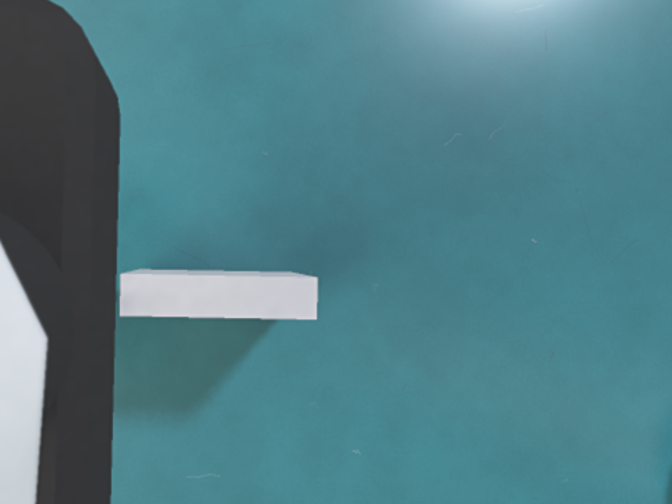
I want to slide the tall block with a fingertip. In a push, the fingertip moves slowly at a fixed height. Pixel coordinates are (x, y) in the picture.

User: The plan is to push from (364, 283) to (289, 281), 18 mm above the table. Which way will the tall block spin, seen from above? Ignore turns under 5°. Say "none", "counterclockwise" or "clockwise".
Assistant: none
